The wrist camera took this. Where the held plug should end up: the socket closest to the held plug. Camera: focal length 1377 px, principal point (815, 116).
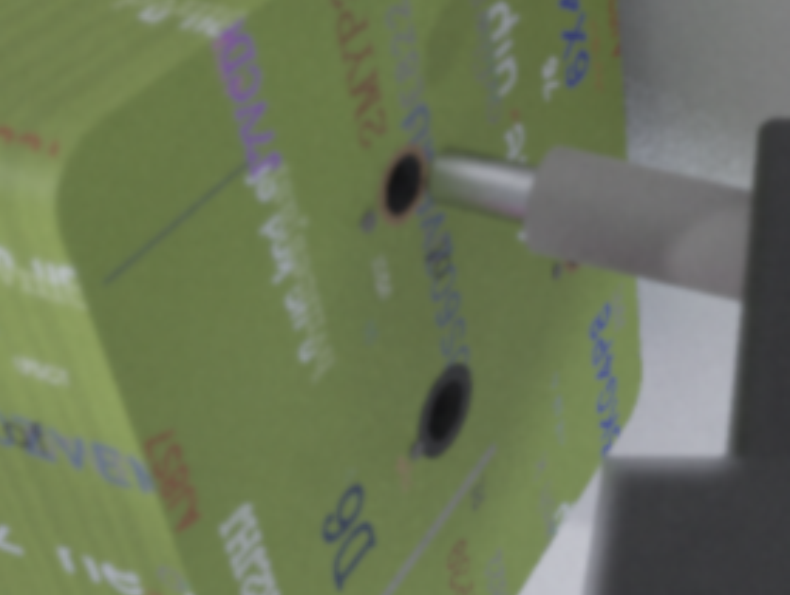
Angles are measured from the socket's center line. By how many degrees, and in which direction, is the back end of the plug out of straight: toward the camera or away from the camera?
6°, away from the camera

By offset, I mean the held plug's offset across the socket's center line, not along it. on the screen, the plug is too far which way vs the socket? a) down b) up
b

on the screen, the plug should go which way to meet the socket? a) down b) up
a

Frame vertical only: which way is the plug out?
Toward the top

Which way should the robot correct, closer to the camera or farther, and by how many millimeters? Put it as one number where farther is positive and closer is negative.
+3.3 mm
